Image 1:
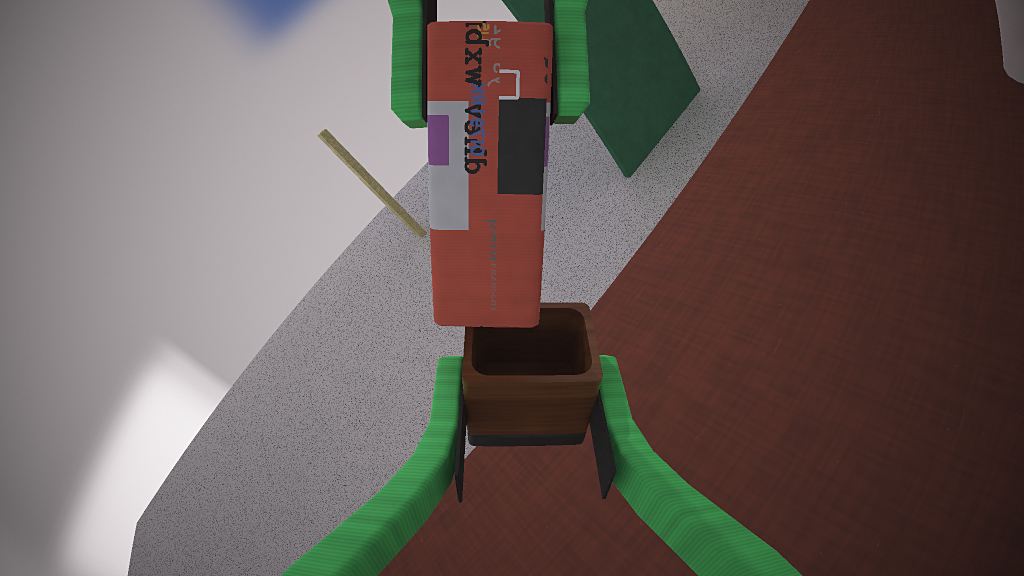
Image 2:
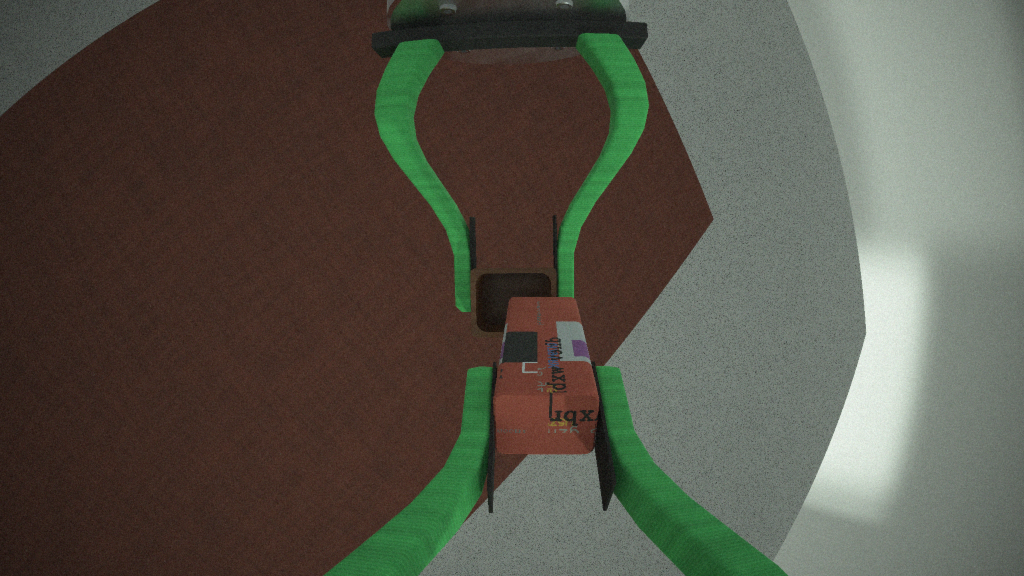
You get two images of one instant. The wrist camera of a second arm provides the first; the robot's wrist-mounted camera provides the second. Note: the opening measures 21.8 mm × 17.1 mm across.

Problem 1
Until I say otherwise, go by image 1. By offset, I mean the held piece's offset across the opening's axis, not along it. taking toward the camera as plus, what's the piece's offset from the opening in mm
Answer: -4.4 mm

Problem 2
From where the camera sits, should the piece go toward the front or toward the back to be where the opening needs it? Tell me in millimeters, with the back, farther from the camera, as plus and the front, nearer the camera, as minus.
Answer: -4.4 mm
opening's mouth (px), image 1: (530, 339)
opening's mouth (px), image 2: (513, 302)
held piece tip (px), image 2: (542, 319)
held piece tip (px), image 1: (487, 309)
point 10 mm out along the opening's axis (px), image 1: (534, 300)
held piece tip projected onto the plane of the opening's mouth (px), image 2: (542, 318)
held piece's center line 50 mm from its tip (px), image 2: (545, 424)
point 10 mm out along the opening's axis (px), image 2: (512, 305)
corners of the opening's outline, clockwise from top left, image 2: (475, 273), (550, 272), (551, 331), (476, 332)
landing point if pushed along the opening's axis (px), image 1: (487, 321)
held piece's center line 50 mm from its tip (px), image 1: (491, 30)

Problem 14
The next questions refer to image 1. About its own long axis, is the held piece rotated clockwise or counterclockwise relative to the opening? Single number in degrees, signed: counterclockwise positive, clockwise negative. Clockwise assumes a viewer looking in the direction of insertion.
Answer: -1

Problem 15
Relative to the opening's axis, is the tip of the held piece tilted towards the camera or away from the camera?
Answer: towards

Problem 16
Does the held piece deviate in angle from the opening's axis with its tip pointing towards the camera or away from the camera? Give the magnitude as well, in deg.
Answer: towards, 16 degrees
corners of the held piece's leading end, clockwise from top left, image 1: (442, 292), (534, 294), (539, 329), (432, 326)

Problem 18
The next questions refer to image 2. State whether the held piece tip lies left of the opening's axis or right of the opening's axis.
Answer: right
